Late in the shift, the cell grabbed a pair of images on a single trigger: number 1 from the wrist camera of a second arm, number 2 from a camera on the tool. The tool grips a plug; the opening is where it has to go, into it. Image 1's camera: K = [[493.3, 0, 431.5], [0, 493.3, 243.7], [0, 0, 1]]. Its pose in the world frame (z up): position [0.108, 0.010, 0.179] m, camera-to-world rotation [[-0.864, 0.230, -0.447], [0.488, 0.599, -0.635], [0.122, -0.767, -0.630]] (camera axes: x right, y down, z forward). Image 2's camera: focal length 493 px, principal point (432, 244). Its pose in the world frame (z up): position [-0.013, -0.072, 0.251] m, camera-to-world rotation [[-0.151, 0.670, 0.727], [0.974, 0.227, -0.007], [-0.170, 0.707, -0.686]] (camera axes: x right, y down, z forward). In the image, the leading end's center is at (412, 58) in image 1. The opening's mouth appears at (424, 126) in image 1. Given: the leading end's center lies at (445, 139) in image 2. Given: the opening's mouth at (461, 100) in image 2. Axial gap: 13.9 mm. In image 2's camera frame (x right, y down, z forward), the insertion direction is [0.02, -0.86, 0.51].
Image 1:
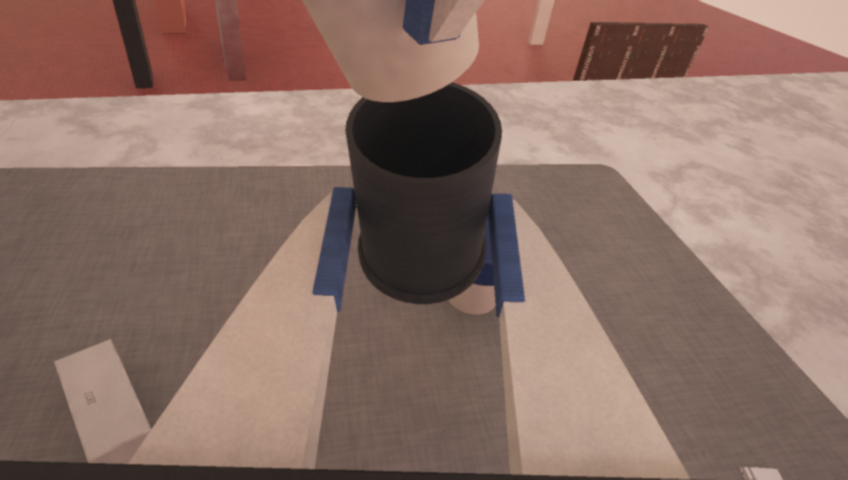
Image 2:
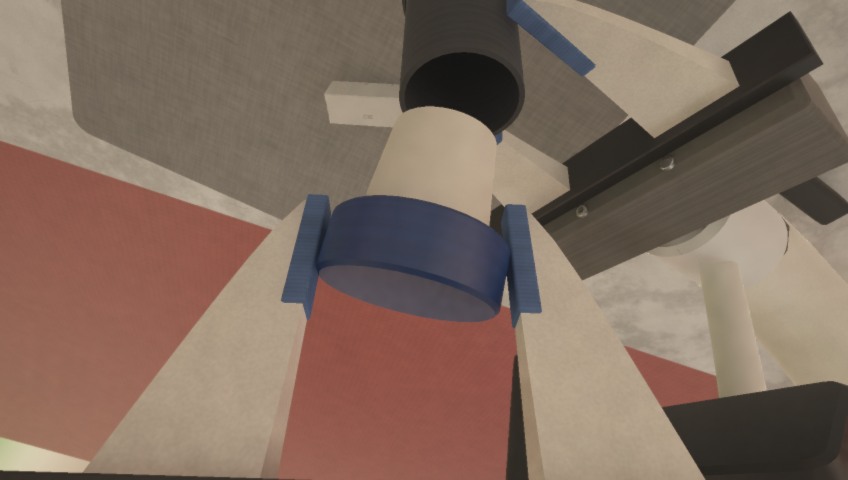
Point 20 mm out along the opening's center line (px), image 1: (425, 40)
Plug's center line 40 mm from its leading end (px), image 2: (408, 288)
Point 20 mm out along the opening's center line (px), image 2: (462, 157)
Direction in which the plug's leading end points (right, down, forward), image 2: [0.22, -0.92, 0.32]
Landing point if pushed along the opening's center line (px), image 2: (445, 100)
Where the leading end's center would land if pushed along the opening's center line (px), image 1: (412, 115)
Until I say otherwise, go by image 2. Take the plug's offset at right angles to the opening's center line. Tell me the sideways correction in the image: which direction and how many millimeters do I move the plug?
Right, 4.3 mm
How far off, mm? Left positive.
4.3 mm
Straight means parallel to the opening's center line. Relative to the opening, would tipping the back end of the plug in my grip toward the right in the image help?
Yes
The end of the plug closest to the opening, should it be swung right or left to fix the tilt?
It should be swung left.
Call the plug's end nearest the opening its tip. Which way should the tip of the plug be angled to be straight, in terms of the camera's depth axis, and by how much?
Away from the camera, 11°
